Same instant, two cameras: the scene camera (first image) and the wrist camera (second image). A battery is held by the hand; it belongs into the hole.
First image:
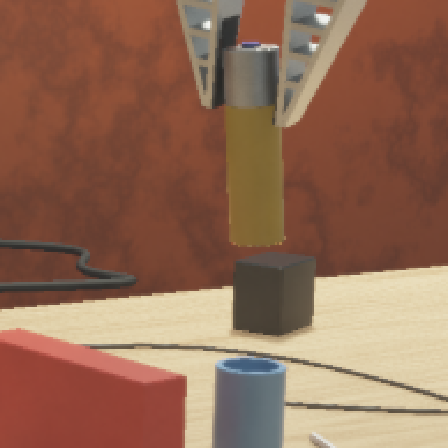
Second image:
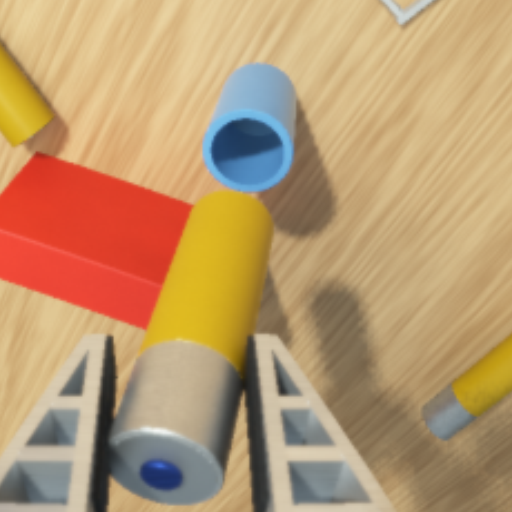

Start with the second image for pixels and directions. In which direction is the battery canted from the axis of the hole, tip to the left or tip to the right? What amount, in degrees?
right, 2 degrees

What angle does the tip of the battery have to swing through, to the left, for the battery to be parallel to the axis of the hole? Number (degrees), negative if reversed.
2

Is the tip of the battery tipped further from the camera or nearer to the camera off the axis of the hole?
nearer

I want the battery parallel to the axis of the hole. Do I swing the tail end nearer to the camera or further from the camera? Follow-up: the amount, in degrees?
nearer, 5 degrees
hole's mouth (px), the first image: (250, 365)
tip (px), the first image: (257, 241)
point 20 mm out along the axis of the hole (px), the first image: (253, 307)
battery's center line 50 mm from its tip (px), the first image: (252, 92)
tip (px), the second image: (231, 226)
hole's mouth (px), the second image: (247, 152)
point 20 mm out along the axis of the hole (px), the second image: (240, 183)
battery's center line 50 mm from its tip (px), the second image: (183, 397)
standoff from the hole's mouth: 42.6 mm
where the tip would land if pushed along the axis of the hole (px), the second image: (248, 150)
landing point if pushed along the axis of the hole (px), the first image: (251, 364)
